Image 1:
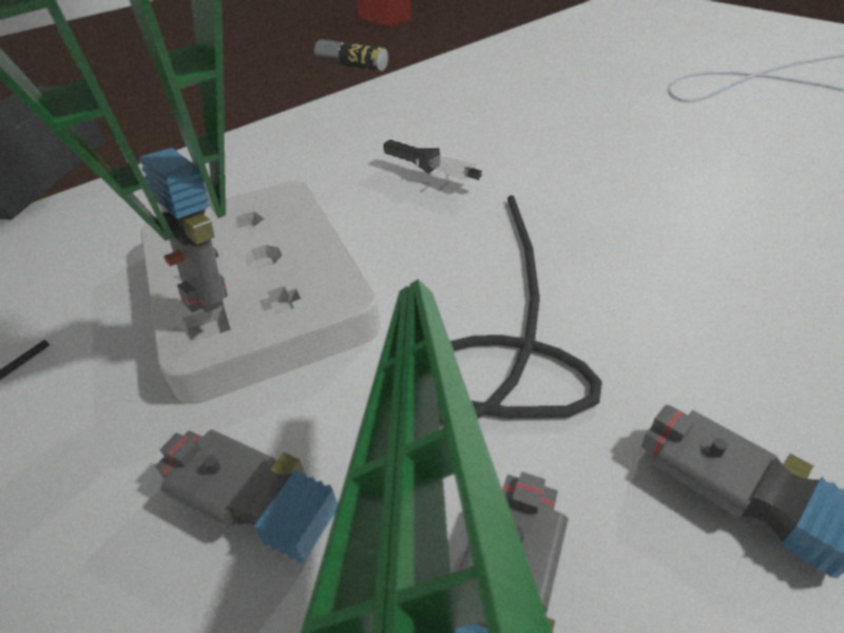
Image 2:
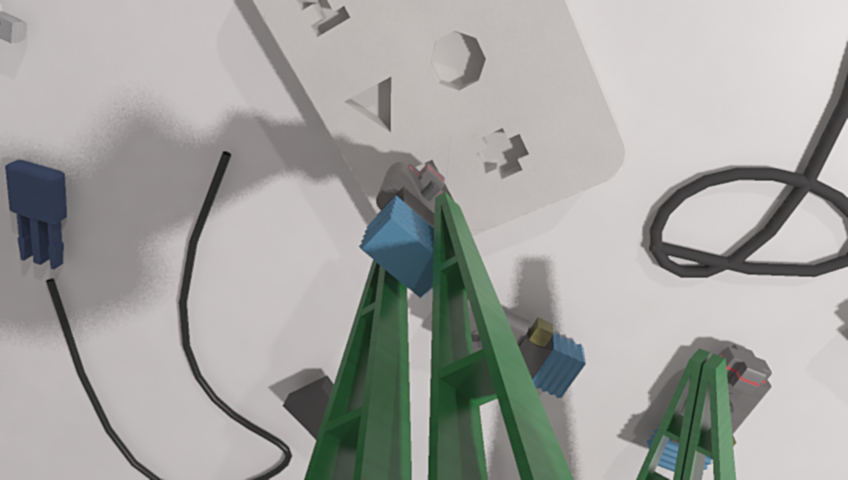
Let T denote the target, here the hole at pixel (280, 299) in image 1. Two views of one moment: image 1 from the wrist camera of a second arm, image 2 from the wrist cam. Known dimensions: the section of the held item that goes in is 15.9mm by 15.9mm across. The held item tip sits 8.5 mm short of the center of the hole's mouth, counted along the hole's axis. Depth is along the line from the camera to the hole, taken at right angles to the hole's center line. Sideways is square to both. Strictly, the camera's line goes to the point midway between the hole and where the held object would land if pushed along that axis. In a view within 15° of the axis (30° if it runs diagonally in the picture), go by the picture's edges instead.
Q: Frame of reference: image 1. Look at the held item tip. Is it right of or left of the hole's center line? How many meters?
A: 0.0279 m left
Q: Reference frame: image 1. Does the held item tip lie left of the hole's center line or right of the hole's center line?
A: Left
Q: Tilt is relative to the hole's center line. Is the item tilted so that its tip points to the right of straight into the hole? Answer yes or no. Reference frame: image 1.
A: no
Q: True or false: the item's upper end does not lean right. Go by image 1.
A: false
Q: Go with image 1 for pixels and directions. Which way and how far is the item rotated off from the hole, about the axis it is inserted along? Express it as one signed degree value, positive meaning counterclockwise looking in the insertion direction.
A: +20°
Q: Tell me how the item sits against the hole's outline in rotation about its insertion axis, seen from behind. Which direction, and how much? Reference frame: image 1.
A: Counterclockwise, 20 degrees
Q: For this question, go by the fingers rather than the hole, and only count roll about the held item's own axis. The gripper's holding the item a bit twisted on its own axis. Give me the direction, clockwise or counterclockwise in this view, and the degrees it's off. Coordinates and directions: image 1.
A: Counterclockwise, 11°
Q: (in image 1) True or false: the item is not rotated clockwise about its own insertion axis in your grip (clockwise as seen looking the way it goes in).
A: True
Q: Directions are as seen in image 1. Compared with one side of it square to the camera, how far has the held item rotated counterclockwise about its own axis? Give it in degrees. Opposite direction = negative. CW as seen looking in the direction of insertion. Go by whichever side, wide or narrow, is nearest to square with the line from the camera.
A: 20
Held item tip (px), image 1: [205, 300]
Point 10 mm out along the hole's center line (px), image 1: [274, 281]
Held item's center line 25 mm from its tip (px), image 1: [192, 248]
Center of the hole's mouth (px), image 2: [502, 154]
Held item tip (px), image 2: [420, 186]
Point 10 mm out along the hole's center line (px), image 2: [500, 163]
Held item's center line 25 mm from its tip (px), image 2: [415, 211]
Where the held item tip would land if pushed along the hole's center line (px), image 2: [424, 177]
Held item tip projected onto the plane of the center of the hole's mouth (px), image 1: [212, 315]
